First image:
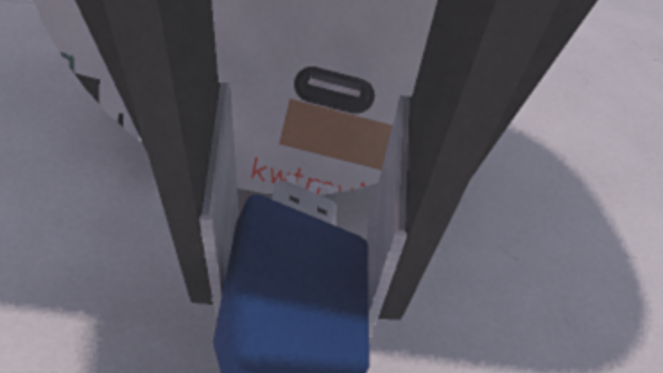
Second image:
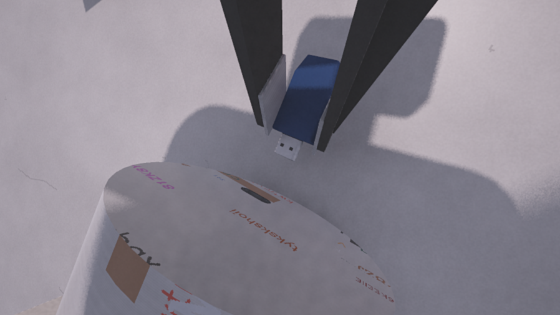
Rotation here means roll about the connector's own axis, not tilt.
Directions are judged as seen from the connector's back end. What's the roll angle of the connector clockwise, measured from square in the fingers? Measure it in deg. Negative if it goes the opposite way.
21.0

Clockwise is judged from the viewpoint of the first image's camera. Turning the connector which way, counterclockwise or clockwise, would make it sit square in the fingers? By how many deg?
21.0° counterclockwise

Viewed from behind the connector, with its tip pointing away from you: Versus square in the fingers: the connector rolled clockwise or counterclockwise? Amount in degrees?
21.0° clockwise
